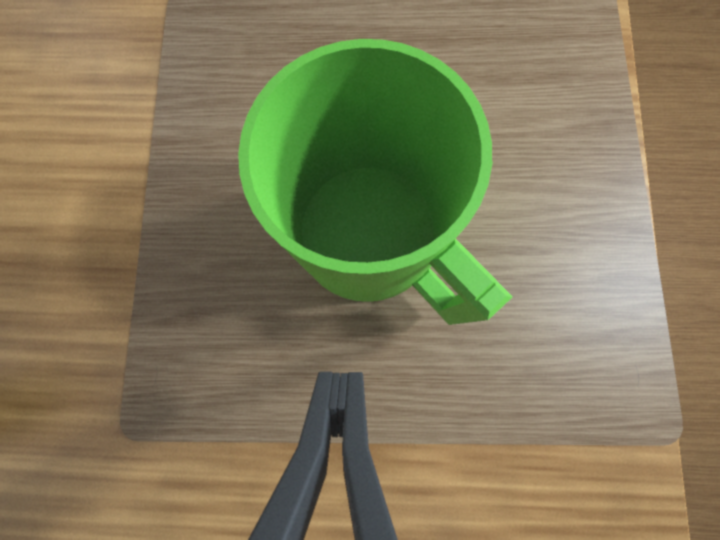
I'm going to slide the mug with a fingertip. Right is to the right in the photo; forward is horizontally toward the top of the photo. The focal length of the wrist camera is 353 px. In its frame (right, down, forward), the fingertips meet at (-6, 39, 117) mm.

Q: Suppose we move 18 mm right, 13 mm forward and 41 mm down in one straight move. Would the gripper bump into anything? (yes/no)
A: no
